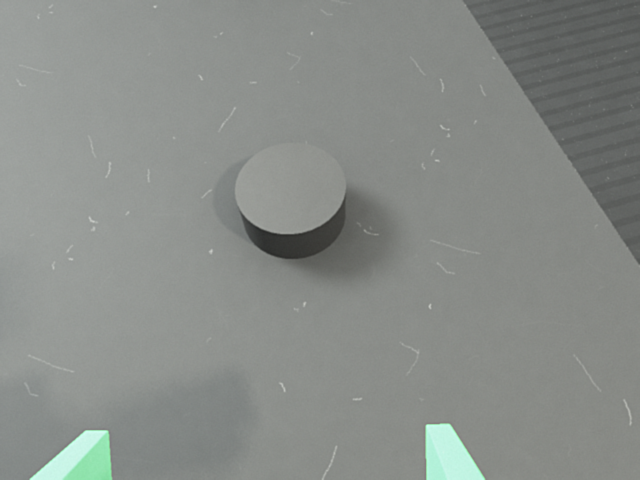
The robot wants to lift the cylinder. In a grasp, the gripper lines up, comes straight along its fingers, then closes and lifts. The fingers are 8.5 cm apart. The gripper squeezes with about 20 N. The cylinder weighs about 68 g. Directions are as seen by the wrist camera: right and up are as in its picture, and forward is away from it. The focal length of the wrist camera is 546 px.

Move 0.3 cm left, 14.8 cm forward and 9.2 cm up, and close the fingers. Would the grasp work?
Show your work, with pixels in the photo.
Open fingertips: (210, 186) and (368, 181)
Their height above the table: 2.5 cm
Way in: clear.
The fingers overlap it by 1.1 cm from their tips.
Width at the pads: 5.8 cm
Once gripped, the pads press on it head-on.
Weight: about 68 g
Center of mass: (292, 200)
The pads can hold that.
Answer: Yes
